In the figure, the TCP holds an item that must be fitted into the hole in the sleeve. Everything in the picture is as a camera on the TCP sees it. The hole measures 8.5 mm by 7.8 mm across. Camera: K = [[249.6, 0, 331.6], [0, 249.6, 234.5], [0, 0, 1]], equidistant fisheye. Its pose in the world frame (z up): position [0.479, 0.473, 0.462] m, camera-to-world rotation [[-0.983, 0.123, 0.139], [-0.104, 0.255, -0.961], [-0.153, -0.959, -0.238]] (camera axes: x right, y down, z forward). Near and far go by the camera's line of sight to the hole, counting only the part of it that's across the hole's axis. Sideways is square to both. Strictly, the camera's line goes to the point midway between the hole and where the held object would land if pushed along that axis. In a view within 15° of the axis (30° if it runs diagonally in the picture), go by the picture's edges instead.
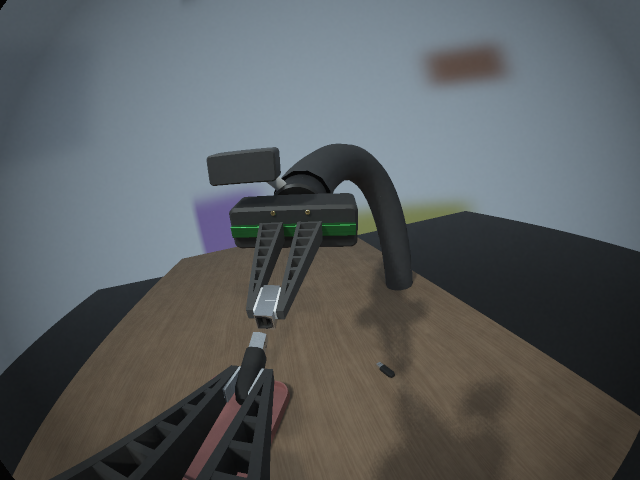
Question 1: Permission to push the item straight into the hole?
Yes. It's lined up and straight, so slide it straight in.

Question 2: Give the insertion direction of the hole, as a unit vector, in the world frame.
[0.07, -0.97, 0.22]

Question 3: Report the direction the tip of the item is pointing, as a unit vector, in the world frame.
[0.07, -0.97, 0.22]

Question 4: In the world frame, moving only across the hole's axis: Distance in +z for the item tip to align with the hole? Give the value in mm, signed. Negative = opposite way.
0.0

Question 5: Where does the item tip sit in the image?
(261, 336)

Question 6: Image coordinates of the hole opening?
(264, 322)

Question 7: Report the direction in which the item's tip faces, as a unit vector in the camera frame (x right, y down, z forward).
[0.00, -0.45, 0.89]

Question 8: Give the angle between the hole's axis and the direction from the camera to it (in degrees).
49

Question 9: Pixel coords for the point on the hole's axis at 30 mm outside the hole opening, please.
(253, 364)

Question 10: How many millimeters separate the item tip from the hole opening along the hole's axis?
11.0 mm

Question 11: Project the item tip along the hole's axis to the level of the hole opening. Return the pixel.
(264, 322)

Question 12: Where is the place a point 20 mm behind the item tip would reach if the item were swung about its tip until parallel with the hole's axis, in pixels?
(253, 365)

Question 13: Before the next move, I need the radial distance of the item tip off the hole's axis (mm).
0.2

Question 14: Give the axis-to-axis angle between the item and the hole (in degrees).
0
